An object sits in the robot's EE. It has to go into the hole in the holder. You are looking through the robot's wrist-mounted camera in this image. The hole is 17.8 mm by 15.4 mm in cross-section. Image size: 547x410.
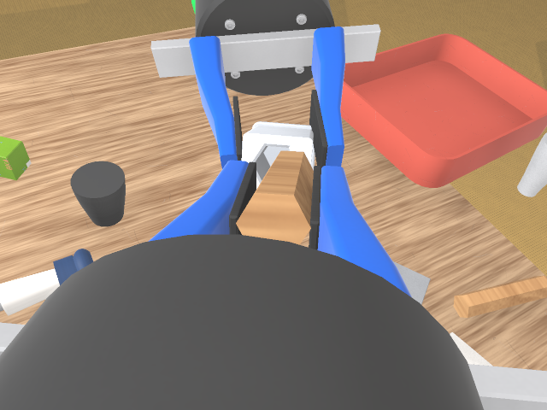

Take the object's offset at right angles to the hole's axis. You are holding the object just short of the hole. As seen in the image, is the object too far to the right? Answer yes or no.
Yes
